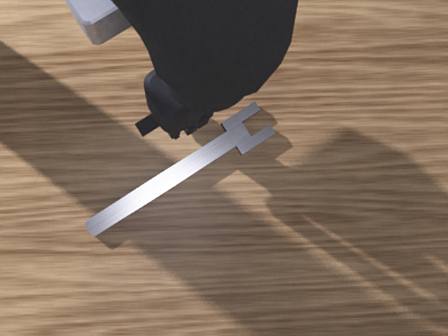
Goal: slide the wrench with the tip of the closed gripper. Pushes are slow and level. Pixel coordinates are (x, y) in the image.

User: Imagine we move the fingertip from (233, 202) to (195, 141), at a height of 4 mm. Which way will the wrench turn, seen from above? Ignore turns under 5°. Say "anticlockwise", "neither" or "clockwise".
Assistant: anticlockwise
